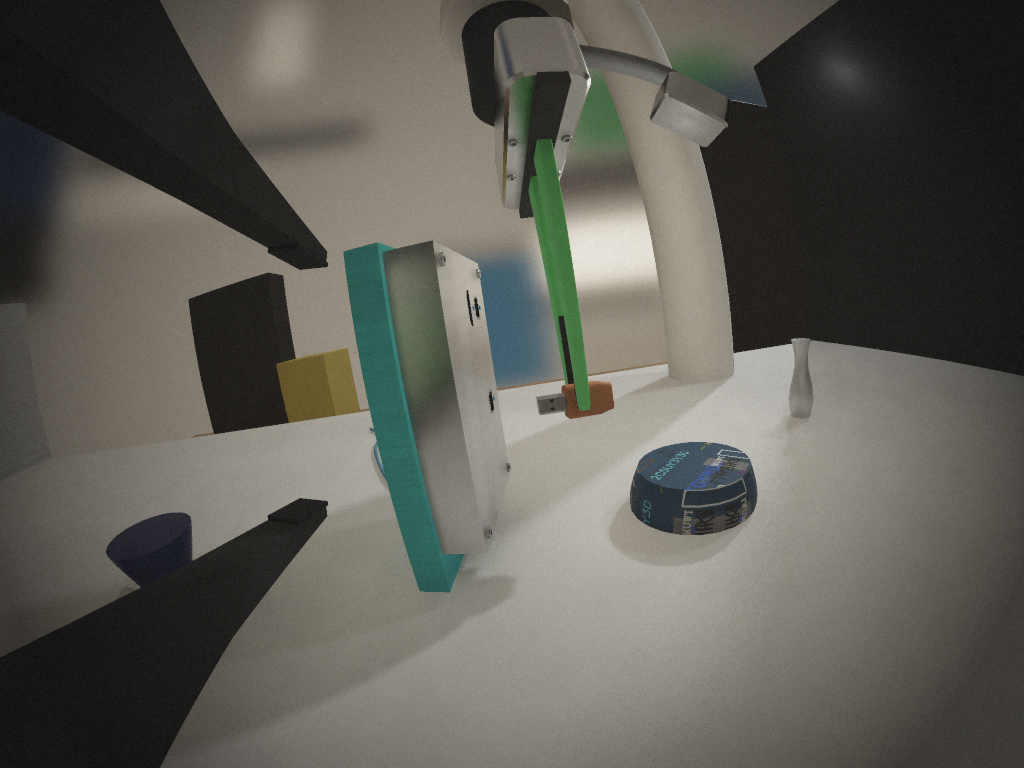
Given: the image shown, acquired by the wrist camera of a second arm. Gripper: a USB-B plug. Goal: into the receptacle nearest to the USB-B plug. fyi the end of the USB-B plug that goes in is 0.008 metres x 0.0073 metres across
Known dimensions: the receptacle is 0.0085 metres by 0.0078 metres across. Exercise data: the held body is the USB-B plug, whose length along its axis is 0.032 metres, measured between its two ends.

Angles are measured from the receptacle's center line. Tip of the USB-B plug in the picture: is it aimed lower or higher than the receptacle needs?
lower
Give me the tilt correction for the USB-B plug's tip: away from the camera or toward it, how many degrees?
Away from the camera, 9.2°
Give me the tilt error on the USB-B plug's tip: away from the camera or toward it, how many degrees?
Toward the camera, 9.2°
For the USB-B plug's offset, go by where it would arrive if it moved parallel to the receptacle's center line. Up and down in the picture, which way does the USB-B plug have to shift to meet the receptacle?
Up
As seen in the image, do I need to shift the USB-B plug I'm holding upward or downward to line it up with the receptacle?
upward
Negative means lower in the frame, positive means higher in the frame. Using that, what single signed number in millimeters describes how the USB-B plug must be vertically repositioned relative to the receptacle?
+4 mm
